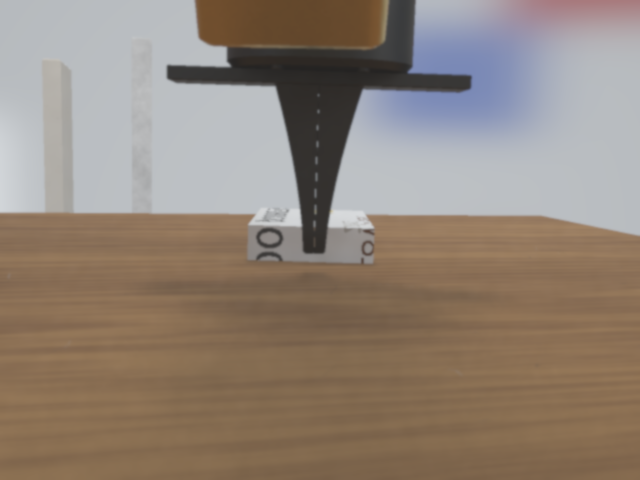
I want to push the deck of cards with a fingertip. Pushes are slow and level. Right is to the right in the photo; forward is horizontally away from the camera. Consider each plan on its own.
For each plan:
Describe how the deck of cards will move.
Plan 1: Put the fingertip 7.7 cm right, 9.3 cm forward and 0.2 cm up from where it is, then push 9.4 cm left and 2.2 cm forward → It slides, and turns counterclockwise by about 40° (seen from above).
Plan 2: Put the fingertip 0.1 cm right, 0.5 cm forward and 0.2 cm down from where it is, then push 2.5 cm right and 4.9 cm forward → It slides, and turns counterclockwise by about 25° (seen from above).
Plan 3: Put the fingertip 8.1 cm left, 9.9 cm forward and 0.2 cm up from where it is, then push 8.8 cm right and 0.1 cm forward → It slides, and turns clockwise by about 40° (seen from above).
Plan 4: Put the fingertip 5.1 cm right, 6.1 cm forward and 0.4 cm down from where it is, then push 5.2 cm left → It slides, and turns clockwise by about 15° (seen from above).
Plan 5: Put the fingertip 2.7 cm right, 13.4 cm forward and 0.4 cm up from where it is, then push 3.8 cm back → It slides, and turns clockwise by about 10° (seen from above).
